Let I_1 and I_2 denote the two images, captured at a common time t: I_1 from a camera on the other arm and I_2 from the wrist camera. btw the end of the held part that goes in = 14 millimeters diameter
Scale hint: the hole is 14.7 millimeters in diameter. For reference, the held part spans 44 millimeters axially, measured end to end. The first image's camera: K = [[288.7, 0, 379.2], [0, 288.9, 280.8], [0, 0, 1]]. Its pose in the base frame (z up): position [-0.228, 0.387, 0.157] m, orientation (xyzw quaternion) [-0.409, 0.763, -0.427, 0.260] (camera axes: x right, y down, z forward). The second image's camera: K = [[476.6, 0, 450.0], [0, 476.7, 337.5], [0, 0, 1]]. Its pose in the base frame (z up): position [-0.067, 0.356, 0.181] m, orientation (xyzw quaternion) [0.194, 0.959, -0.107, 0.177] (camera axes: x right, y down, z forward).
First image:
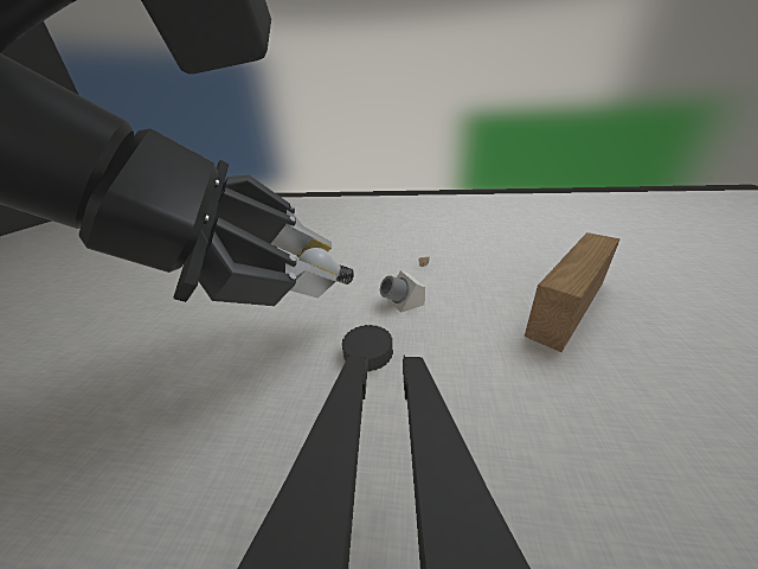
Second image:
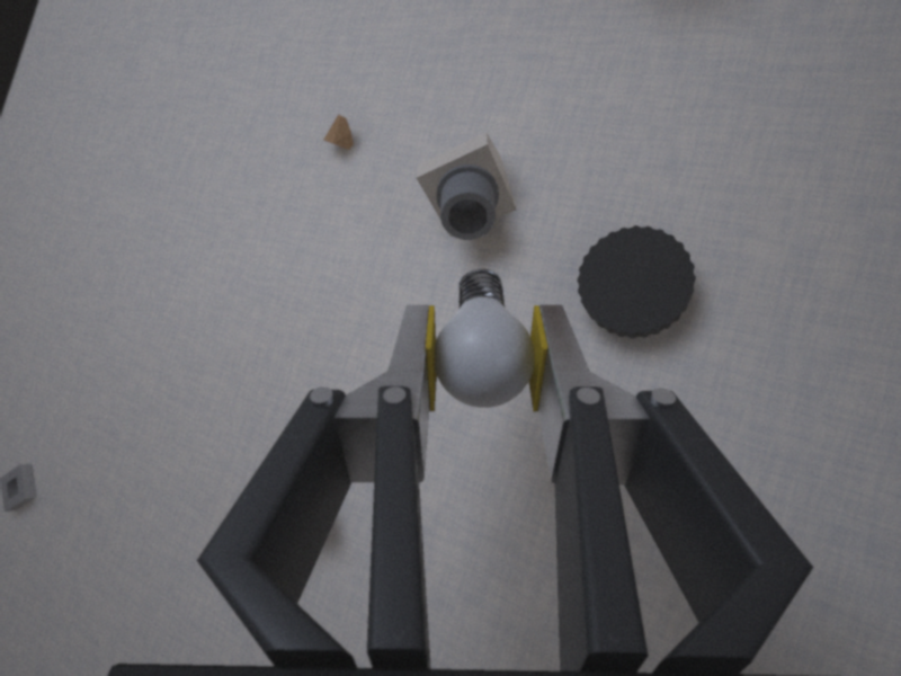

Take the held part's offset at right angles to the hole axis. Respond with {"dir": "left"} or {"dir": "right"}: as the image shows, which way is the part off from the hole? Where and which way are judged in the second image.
{"dir": "right"}
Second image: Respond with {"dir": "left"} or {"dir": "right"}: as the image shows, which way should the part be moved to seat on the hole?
{"dir": "left"}
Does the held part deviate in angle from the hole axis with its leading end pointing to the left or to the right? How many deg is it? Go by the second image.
0°
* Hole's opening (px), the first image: [386, 286]
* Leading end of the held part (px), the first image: [349, 276]
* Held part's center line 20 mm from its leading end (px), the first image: [328, 269]
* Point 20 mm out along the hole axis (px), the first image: [368, 280]
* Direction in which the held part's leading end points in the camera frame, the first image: [0.78, 0.27, 0.57]
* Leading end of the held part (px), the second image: [480, 285]
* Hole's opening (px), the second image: [467, 217]
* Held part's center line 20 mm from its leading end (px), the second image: [482, 329]
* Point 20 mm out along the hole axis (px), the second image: [468, 248]
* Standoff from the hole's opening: 40.3 mm
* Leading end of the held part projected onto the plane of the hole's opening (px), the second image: [477, 216]
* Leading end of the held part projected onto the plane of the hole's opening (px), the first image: [387, 289]
